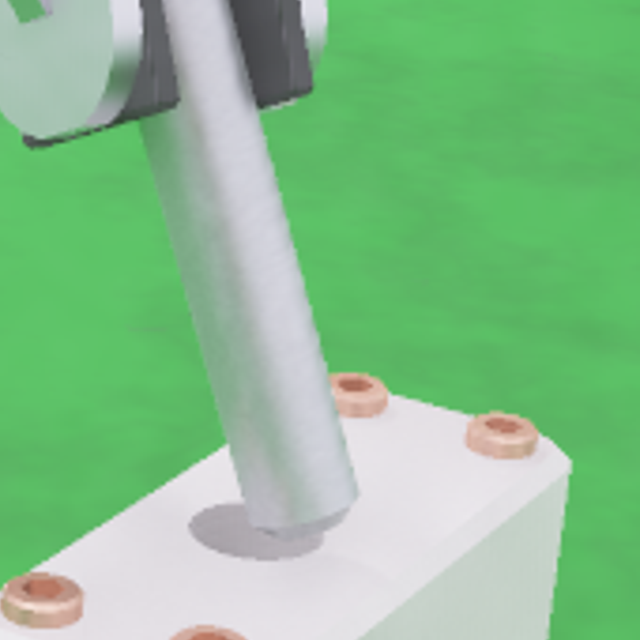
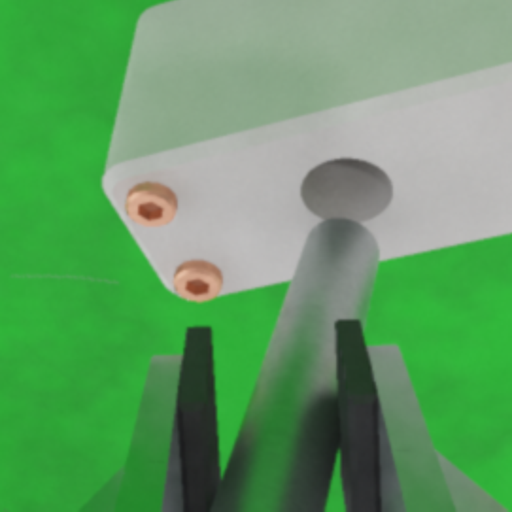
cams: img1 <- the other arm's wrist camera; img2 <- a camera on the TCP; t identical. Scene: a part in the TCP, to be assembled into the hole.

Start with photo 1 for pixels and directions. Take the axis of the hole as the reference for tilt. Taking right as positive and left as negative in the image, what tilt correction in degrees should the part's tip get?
-20°

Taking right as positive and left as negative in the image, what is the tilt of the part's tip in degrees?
20°

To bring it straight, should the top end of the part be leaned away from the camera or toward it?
Lean it 8 degrees toward the camera.

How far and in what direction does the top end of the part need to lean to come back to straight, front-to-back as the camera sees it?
8° toward the camera

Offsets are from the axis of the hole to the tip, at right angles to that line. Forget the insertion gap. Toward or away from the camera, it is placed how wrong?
Too much toward the camera

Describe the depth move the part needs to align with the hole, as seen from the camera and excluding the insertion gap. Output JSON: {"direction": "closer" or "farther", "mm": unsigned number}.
{"direction": "farther", "mm": 4.4}

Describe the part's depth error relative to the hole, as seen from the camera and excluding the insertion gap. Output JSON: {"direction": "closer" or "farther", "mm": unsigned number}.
{"direction": "closer", "mm": 4.4}

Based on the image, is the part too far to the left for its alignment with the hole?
No

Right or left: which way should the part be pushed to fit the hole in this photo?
It should be pushed to the left.

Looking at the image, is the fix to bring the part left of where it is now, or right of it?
The fix is to bring it left.
